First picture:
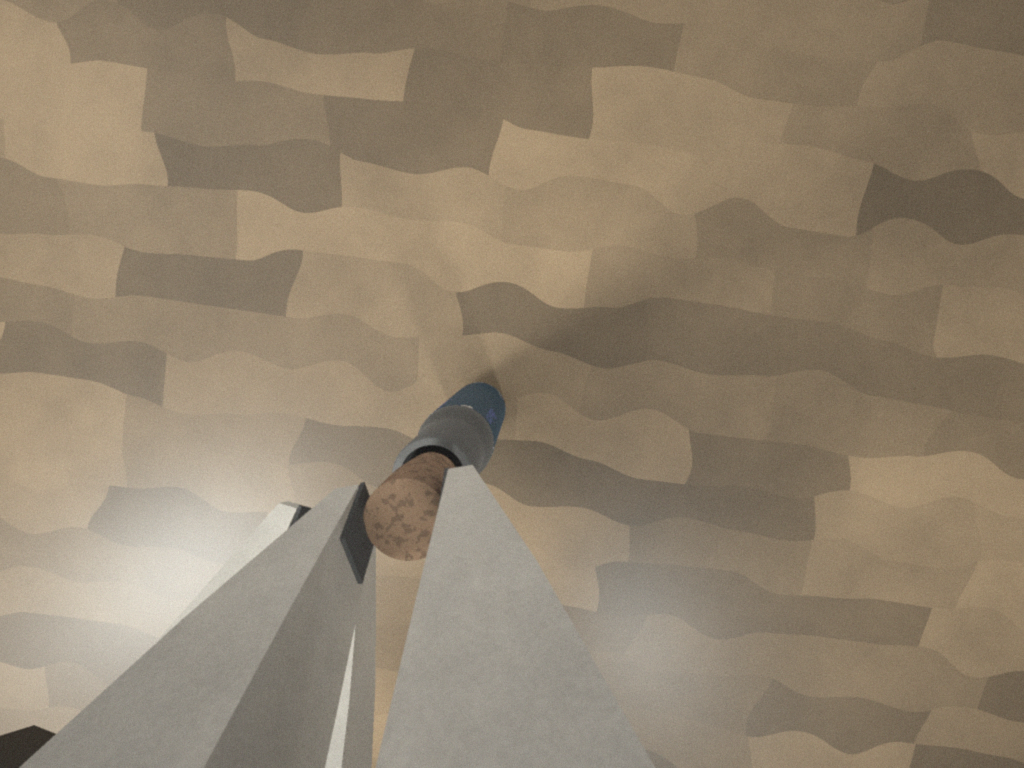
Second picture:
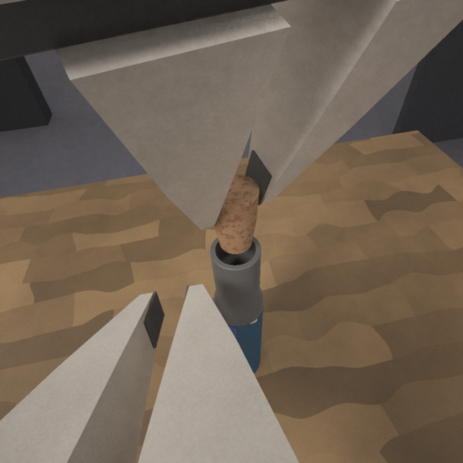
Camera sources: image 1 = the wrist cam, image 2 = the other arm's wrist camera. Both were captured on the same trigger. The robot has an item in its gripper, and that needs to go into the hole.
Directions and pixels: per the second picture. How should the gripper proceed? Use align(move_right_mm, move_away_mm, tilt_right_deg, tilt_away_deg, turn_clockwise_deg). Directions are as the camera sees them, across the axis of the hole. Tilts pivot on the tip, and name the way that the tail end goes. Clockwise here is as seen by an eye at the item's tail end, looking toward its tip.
align(-0.3, -1.1, 0, 3, 0)
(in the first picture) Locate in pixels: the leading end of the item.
(432, 477)
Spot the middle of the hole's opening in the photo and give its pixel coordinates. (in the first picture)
(432, 477)
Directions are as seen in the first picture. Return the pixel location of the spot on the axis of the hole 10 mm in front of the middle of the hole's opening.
(425, 488)
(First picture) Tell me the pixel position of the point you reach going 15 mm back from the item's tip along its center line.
(419, 498)
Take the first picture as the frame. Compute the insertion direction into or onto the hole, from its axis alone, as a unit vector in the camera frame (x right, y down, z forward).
[0.04, -0.10, 0.99]
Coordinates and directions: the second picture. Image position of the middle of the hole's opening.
(235, 249)
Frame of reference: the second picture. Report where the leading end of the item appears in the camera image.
(235, 241)
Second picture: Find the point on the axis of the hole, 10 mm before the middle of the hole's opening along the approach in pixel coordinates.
(234, 232)
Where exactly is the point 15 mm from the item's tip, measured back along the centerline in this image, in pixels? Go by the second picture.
(234, 216)
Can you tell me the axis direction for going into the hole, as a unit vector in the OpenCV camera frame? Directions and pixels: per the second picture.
[0.05, 0.67, 0.74]
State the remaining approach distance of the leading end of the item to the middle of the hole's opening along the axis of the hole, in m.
0.0038 m
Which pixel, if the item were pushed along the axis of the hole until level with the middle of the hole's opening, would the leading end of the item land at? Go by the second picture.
(236, 246)
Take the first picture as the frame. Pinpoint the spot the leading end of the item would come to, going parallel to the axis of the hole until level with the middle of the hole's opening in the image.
(434, 473)
